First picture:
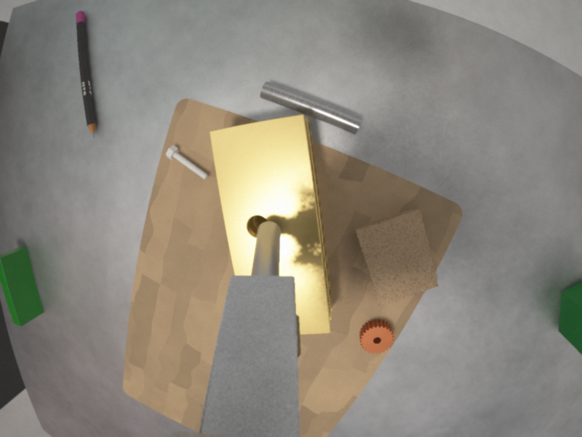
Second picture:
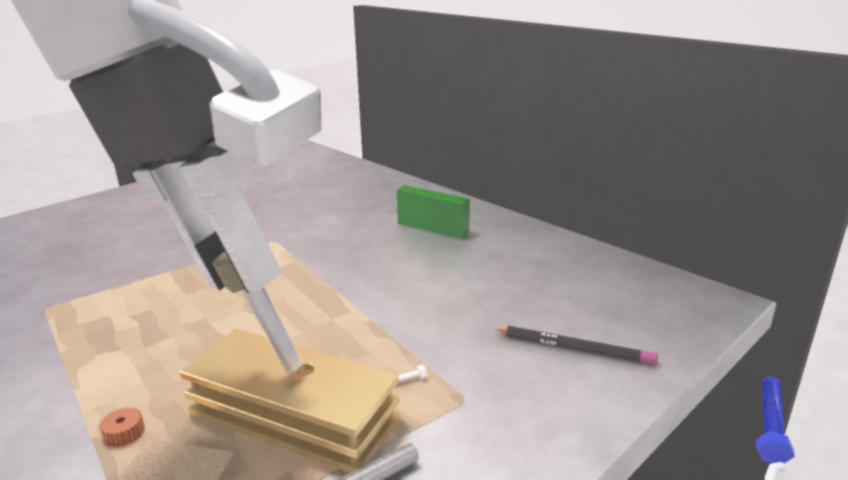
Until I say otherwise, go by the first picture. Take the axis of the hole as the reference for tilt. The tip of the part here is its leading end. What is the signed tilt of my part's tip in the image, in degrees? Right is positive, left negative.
-9.0°
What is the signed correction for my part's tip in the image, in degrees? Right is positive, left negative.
9.0°
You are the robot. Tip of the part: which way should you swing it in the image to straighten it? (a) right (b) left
a
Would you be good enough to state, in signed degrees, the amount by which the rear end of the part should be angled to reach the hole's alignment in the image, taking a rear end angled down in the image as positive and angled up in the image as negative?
-15.9°
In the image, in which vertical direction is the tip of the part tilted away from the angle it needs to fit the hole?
Up
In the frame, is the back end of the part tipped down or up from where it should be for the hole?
down
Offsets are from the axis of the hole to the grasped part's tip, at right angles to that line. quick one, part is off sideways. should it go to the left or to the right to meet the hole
to the left
